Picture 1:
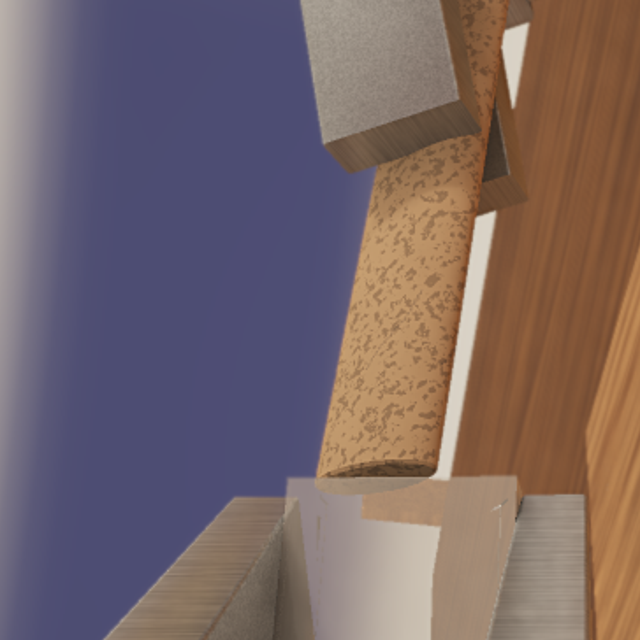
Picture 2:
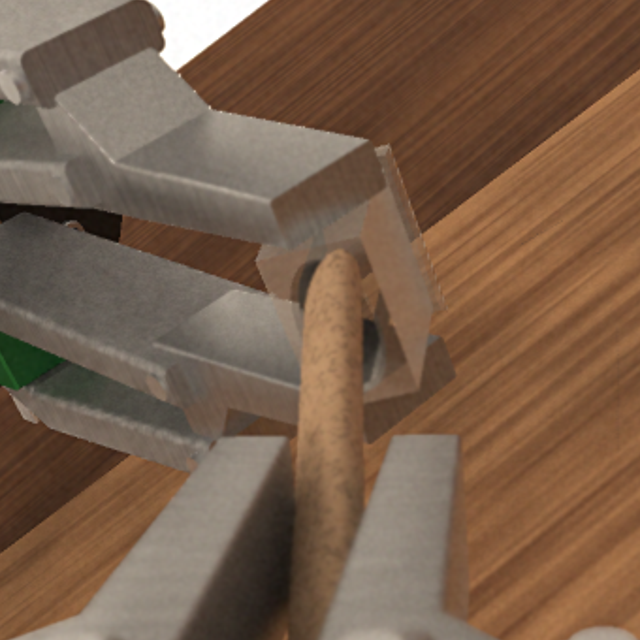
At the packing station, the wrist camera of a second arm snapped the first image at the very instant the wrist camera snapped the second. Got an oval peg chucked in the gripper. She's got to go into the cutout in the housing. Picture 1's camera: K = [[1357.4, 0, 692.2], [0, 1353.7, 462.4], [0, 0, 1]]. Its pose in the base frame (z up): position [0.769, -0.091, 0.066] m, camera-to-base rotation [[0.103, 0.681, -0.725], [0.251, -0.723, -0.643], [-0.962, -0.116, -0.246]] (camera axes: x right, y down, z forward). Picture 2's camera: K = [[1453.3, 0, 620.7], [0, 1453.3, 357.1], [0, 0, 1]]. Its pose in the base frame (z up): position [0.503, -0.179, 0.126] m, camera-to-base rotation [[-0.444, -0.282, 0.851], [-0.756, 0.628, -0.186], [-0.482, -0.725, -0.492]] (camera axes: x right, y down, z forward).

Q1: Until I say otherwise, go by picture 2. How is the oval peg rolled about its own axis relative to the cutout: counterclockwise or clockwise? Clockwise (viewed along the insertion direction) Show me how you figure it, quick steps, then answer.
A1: Across its tip, its midline runs from (306, 300) to (359, 308)
Matched to the cutout, that would run from (307, 311) to (358, 296)
So it's rolled about 29° clockwise
Answer: Clockwise

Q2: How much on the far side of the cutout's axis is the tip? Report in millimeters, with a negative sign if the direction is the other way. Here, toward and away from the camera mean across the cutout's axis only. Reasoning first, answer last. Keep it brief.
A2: Picture 2: tip at (332, 304), cutout at (339, 327)
Picture 1: tip at (374, 479), cutout at (414, 498)
Let g be the gap along the axis, d the offset away from picture 2's camera, and s the offset to the right in picture 2
s ≈ -1.5 mm
In picture 2 it looks -2.5 mm out along the axis: 0.51 g + 0.86 d + 0.01 s = -2.5
In picture 1 it looks 1.7 mm out along the axis: 0.95 g + 0.22 d - 0.22 s = 1.7
Solving: g = 2.4 mm, d = -4.3 mm
Answer: -4.3

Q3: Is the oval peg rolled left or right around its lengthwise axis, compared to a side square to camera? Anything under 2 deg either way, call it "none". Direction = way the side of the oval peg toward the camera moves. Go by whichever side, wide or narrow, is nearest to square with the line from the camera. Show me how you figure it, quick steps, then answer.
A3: Across its tip, its midline runs from (306, 300) to (359, 308)
Square to the camera, that would run from (305, 303) to (359, 305)
So it's rolled about 8° right
Answer: Right

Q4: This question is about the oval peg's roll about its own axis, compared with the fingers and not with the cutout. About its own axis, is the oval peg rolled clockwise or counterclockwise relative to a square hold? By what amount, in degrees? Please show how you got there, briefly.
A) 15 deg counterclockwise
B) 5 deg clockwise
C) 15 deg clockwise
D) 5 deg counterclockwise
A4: Across its tip, its midline runs from (306, 300) to (359, 308)
Square in the fingers, that would run from (305, 306) to (359, 302)
So it's rolled about 15° clockwise
Answer: C

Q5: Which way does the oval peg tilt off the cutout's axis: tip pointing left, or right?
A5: Left

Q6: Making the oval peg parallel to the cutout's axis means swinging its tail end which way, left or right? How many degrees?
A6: 8 deg left
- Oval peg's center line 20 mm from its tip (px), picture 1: (403, 314)
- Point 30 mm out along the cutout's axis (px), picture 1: (430, 236)
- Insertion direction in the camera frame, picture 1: [0.01, 0.94, -0.34]
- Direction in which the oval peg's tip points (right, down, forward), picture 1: [-0.05, 0.89, -0.44]
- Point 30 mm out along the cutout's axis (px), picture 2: (299, 471)
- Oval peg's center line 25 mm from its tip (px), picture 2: (330, 426)
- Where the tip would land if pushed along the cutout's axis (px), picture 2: (335, 294)
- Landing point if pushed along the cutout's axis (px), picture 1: (373, 501)
